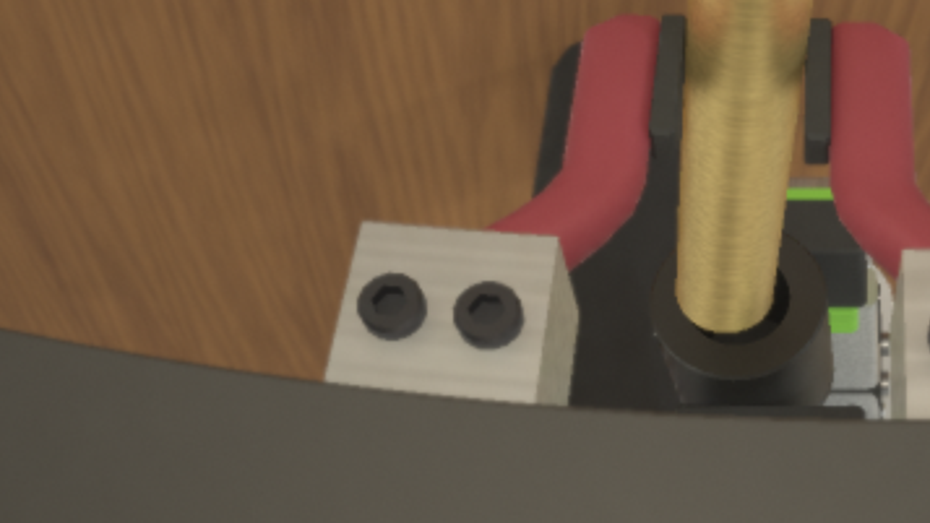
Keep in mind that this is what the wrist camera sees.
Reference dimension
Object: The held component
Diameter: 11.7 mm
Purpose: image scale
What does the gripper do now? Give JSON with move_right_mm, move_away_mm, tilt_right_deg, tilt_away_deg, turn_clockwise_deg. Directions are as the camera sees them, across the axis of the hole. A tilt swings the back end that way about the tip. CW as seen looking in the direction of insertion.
{"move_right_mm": 1.4, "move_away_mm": 4.1, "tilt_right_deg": -10, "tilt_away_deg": -5, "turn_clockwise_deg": 0}
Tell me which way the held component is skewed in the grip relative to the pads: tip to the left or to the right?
left
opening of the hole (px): [737, 298]
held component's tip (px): [724, 292]
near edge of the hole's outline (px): [748, 343]
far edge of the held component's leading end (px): [715, 253]
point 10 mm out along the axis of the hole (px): [729, 262]
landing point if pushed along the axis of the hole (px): [733, 327]
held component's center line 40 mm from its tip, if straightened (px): [680, 104]
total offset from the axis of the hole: 4.3 mm
